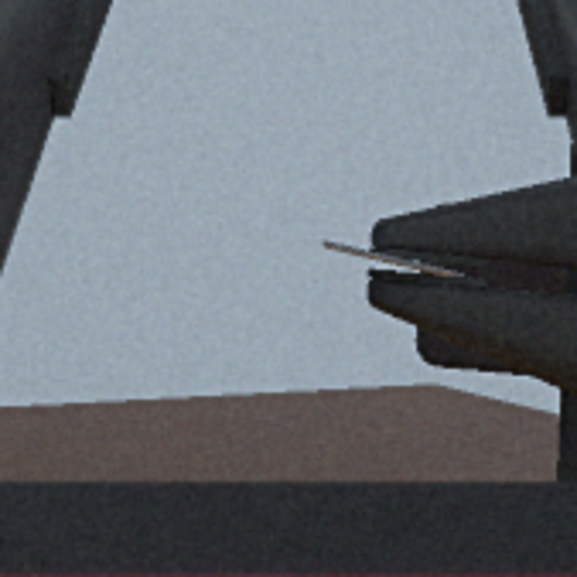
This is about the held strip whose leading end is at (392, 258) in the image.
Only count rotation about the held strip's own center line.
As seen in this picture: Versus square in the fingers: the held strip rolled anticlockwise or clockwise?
Clockwise
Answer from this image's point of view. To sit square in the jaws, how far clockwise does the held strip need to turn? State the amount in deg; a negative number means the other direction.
-9
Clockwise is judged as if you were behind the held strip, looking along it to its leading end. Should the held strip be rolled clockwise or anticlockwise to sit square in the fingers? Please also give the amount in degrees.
9° clockwise
